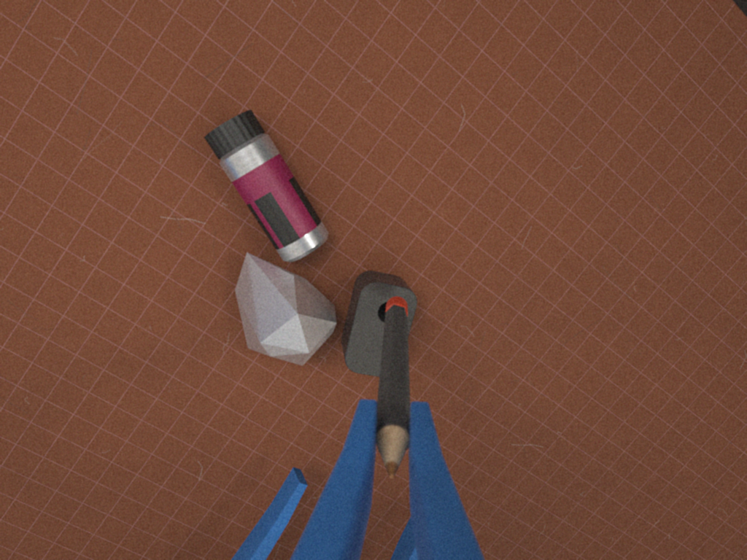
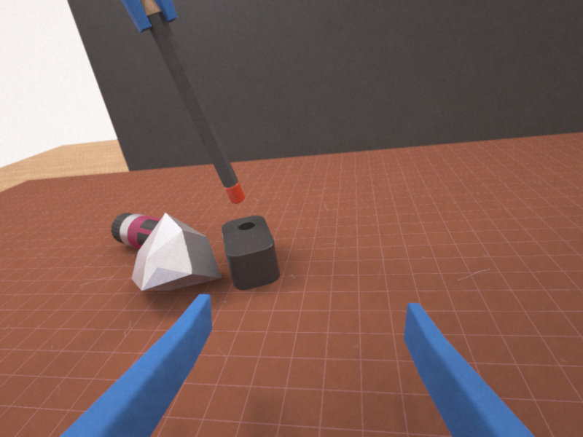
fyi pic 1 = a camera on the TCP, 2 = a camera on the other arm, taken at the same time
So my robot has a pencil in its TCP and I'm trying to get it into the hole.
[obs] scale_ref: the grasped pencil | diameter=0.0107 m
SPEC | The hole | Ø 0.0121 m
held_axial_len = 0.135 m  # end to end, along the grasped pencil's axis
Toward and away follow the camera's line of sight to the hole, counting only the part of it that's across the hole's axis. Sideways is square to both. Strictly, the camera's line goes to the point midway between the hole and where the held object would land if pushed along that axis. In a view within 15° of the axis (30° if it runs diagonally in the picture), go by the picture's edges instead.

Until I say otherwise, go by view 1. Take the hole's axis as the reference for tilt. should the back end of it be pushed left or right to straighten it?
right
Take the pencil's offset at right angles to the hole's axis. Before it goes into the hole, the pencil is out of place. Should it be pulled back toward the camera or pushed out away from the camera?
Pushed out
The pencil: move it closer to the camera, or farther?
Farther
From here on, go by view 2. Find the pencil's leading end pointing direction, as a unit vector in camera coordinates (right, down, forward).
[0.30, 0.81, 0.50]
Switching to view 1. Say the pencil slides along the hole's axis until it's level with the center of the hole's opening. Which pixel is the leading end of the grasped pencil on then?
(391, 296)
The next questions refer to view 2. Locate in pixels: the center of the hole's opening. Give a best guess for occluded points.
(246, 225)
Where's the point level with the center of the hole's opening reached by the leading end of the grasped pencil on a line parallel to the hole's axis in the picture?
(243, 221)
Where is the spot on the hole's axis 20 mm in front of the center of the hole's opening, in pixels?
(240, 200)
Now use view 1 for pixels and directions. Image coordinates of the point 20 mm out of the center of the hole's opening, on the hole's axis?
(396, 325)
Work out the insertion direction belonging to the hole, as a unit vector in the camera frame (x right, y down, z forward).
[-0.14, -0.26, 0.96]
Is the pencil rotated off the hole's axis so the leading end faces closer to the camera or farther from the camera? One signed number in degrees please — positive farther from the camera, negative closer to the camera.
6
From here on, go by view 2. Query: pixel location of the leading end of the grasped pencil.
(238, 200)
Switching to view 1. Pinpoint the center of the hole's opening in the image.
(389, 312)
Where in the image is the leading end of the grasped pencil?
(396, 306)
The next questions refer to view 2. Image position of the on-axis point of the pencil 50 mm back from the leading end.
(208, 134)
